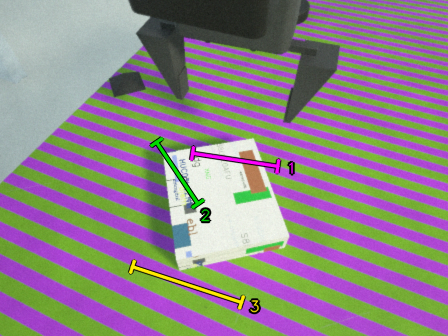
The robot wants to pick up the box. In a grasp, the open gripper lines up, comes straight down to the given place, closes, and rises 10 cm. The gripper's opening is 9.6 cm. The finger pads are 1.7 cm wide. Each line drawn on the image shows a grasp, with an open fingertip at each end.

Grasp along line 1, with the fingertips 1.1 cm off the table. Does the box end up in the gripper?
No
